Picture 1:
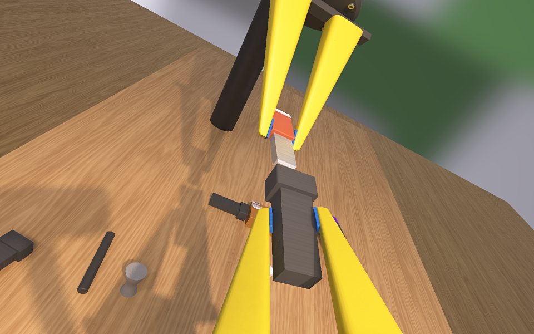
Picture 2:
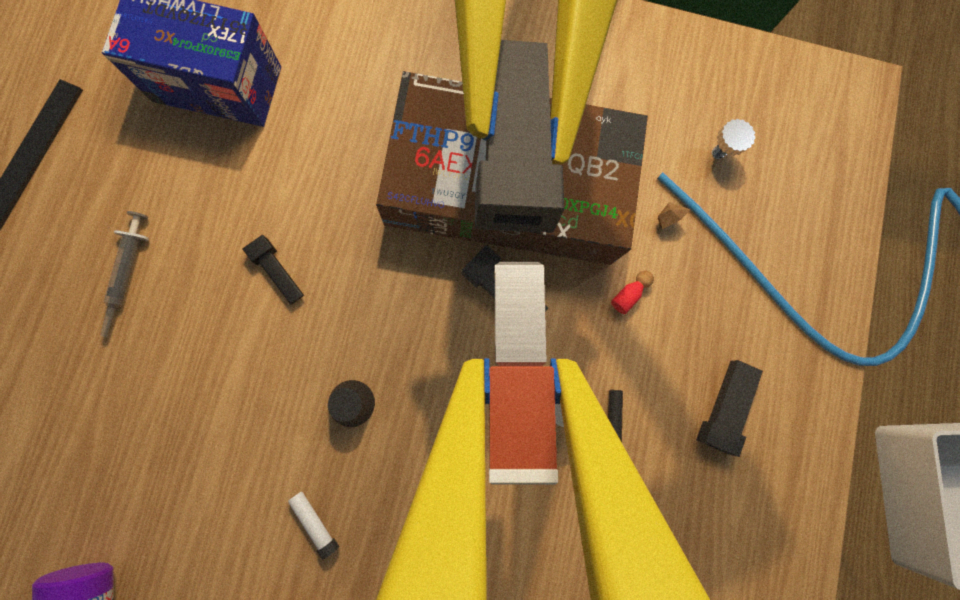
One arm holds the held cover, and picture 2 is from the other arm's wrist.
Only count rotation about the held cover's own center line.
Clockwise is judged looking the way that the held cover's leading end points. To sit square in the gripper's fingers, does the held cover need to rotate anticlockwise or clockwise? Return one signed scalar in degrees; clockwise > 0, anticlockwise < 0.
-26.7
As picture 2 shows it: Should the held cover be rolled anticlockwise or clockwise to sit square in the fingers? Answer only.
clockwise
